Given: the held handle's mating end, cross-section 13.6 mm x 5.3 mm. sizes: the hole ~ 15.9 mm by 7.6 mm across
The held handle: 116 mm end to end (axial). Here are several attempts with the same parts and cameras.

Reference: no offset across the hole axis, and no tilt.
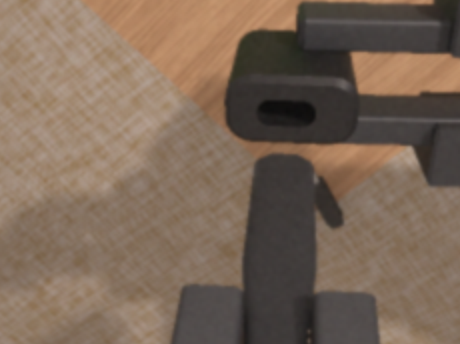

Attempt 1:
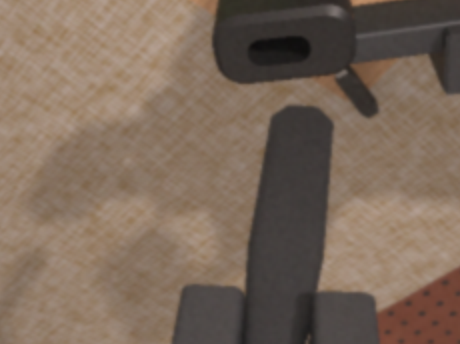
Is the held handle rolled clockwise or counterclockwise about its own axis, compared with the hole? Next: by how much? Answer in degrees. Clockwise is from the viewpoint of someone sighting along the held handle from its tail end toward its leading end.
clockwise, 9 deg
